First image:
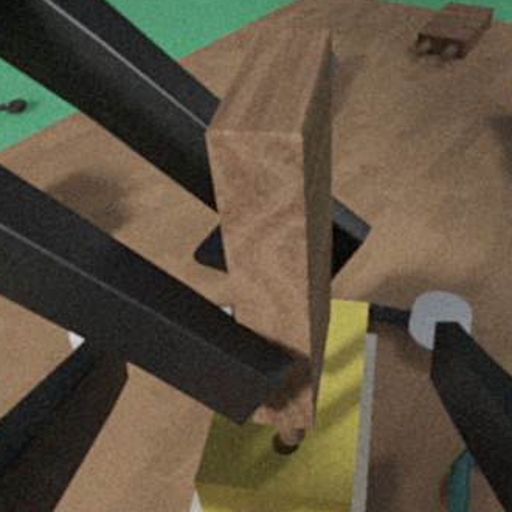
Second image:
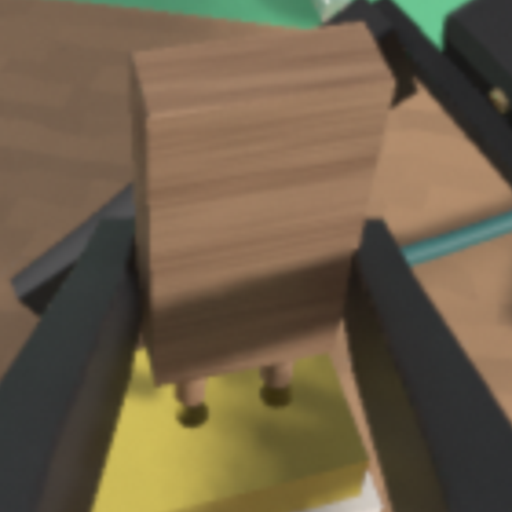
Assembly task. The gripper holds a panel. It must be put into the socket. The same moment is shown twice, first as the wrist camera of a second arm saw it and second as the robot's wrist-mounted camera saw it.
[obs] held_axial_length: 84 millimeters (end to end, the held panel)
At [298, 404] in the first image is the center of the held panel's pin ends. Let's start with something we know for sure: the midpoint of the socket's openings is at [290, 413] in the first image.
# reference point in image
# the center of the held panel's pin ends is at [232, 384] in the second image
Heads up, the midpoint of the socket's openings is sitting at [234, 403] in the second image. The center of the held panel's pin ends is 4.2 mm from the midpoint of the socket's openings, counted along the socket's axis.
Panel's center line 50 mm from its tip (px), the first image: [287, 250]
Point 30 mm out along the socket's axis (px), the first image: [288, 331]
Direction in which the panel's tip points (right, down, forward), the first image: [0.06, 0.70, 0.71]
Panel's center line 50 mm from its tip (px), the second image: [247, 226]
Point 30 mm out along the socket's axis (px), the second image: [236, 319]
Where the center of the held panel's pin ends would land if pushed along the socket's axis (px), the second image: [232, 395]
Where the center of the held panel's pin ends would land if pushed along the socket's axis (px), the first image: [298, 414]
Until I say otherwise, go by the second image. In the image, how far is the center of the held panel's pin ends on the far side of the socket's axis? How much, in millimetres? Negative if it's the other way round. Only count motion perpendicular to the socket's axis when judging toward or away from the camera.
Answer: 1.9
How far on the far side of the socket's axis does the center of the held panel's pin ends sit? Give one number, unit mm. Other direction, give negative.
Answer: 1.9
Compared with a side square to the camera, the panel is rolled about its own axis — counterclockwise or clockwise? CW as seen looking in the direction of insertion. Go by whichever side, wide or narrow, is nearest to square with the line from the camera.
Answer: Counterclockwise
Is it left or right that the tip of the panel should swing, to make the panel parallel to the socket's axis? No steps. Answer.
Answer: Right
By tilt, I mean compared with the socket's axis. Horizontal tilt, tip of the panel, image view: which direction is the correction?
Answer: Right
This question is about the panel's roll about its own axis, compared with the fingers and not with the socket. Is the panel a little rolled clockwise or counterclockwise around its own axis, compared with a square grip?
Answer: Counterclockwise
